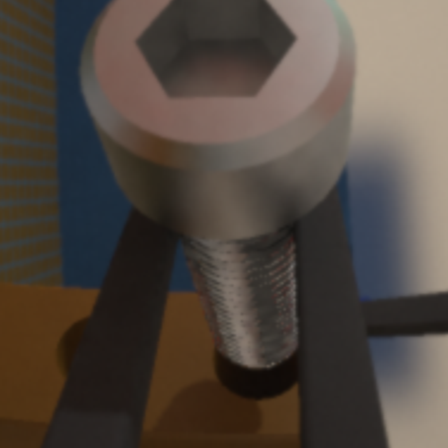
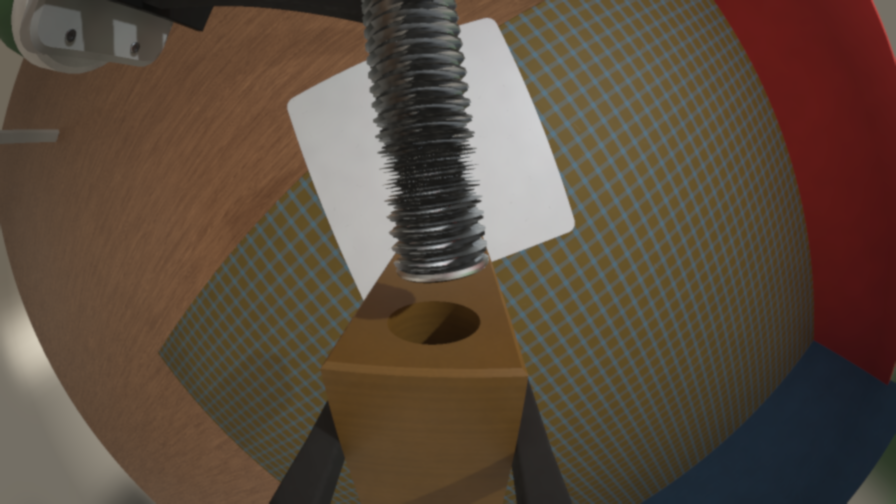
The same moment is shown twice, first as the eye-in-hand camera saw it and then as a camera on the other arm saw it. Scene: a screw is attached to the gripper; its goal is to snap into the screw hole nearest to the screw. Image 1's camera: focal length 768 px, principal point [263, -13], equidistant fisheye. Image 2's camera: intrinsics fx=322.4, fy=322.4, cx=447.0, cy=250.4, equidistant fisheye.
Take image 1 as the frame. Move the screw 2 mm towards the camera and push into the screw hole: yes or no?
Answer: No. Tilt the screw's tail end 7° away from the camera, pivoting on its tip. Then make that move, and push it straight in.
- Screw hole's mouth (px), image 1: [259, 358]
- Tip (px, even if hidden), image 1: [257, 326]
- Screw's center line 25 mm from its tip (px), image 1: [250, 283]
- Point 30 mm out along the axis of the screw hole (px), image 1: [254, 296]
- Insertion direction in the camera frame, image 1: [0.03, 0.78, 0.62]
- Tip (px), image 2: [442, 267]
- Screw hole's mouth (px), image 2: [433, 320]
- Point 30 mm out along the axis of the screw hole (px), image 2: [431, 182]
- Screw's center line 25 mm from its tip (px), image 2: [426, 146]
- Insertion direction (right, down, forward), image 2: [0.00, 0.96, 0.27]
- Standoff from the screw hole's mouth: 12 mm
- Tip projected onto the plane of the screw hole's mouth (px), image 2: [443, 320]
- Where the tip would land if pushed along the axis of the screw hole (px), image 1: [259, 350]
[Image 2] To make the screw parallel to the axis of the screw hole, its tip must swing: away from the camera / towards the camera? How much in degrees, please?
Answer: 1° away
